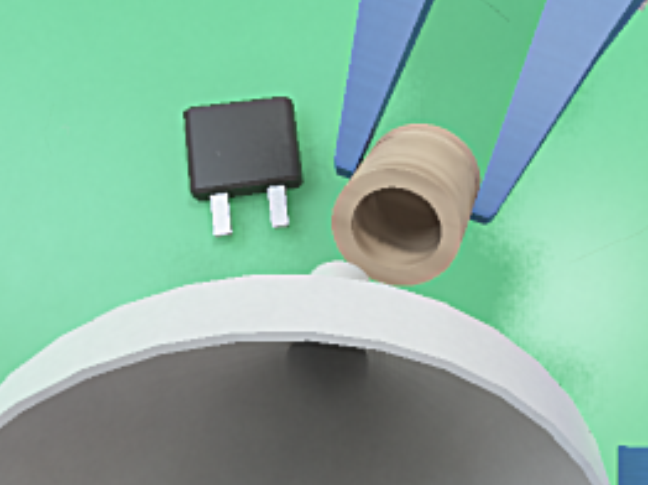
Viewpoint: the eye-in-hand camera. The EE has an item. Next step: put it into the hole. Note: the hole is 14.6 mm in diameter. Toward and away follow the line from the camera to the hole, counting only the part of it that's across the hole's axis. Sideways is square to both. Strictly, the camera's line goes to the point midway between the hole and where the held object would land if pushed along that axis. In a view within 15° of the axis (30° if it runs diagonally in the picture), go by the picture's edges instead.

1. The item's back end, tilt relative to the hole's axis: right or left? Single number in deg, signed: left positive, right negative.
-9
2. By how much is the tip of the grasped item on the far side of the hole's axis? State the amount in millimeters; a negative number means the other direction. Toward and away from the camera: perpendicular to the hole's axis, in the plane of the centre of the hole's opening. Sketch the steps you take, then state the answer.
Tip at [338, 290], hole at [396, 228]
Gap along the axis ≈ 11.7 mm
Pushed straight in, it lands at [357, 256]
Its miss has a component of 42.2 px to the far side
Scale that way ≈ 5.42 px/mm
Offset = 42.2 / 5.42 = 7.8 mm
So: 7.8
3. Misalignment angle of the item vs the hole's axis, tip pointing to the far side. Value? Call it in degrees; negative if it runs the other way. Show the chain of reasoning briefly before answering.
If it were straight, the item would be seen about 33° from end-on
It's seen about 26° from end-on
Its back end leans 33 - 26 = 7° to the near side, so its tip points to the far side
So: 7
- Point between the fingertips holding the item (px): [376, 456]
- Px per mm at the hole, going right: 6.3
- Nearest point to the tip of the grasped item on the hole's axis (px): [379, 261]
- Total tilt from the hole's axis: 12 degrees
